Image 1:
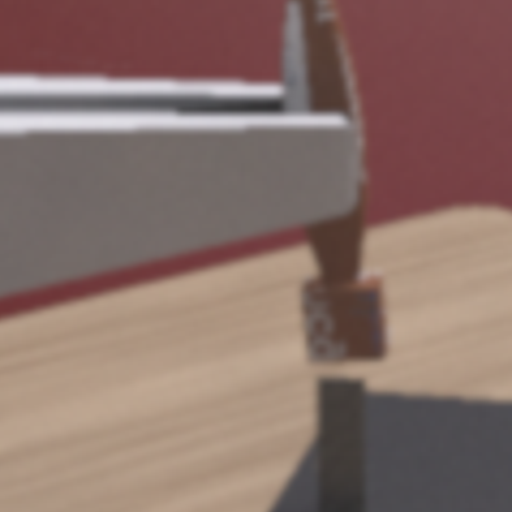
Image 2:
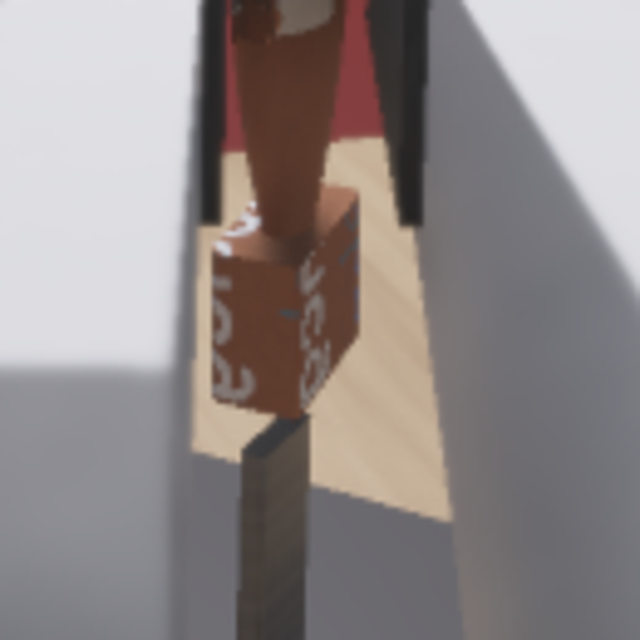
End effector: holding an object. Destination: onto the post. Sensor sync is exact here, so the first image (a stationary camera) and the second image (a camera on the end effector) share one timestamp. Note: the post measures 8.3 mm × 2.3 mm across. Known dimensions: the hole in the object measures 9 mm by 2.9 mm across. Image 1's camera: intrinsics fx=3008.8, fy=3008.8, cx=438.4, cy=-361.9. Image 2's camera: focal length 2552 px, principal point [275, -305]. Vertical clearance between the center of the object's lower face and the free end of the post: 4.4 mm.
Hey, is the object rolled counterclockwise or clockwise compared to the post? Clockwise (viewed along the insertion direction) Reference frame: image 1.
counterclockwise

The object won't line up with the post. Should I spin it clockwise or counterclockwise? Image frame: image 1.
Spin it 6° clockwise.

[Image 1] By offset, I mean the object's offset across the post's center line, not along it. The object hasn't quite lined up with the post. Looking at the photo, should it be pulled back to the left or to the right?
It should be pulled back to the left.

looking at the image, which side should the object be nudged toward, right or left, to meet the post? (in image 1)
left

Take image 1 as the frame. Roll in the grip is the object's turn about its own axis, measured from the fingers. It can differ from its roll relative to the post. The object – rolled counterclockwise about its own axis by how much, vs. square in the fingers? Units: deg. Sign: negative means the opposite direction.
-23

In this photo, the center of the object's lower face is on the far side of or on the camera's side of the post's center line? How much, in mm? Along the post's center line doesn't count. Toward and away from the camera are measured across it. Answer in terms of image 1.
0 mm

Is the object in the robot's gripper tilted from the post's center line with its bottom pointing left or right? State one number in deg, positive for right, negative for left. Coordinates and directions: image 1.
5
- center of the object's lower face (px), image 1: [349, 354]
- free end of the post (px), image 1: [340, 379]
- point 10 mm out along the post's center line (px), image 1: [339, 322]
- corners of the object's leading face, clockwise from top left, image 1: [313, 348], [390, 344], [385, 360], [307, 365]
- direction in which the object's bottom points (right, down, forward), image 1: [0.10, 0.98, 0.14]
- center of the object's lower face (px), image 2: [286, 370]
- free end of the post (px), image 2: [276, 432]
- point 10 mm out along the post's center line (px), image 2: [280, 309]
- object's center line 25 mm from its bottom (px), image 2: [289, 68]
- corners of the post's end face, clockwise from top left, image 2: [237, 451], [288, 406], [314, 413], [264, 459]
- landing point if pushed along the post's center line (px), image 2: [285, 423]
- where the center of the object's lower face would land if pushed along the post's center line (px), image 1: [349, 380]
